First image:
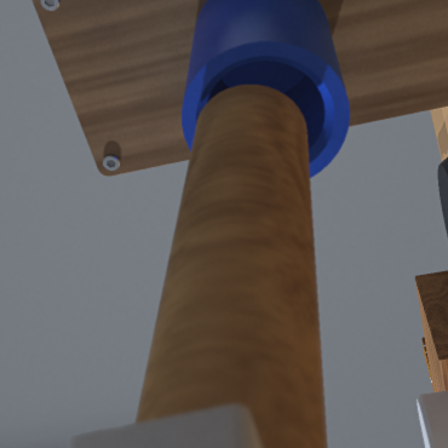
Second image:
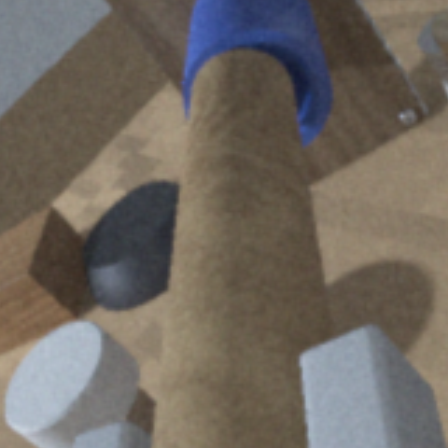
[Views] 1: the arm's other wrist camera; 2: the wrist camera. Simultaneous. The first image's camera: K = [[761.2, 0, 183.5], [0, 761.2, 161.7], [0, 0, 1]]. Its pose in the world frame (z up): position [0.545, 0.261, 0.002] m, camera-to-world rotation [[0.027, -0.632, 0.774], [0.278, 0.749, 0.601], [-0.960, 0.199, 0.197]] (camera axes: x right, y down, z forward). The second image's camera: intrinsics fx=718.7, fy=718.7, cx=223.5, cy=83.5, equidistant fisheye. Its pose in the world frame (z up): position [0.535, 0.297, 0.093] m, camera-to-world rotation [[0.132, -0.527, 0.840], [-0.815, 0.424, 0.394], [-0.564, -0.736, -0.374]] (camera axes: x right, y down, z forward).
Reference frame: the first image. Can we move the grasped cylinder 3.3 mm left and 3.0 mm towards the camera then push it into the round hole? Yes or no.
No. That move goes the wrong way. Swing the grasped cylinder's tail end 2° right, pivoting on its tip. Shift the grasped cylinder 3.3 mm right and 3.0 mm towards the camera. Then slide it straight in.
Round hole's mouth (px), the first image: (264, 120)
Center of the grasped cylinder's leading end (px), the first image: (250, 135)
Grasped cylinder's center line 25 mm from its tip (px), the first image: (246, 193)
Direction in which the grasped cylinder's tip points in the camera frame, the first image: [0.11, -0.50, 0.86]
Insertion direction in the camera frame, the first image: [0.07, -0.51, 0.86]
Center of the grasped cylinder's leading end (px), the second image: (242, 95)
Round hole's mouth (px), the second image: (258, 99)
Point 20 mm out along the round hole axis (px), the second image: (261, 140)
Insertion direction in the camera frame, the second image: [0.01, -0.46, 0.89]
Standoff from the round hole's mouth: 1.7 mm
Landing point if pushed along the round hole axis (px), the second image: (242, 92)
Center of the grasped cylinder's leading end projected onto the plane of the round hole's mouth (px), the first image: (250, 131)
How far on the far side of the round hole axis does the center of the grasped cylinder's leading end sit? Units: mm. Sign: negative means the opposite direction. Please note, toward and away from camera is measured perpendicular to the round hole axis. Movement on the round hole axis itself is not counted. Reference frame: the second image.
-2.2
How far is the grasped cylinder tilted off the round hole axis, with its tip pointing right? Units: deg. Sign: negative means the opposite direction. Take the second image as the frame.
0
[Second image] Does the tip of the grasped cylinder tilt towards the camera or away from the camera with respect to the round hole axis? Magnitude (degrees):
2° away
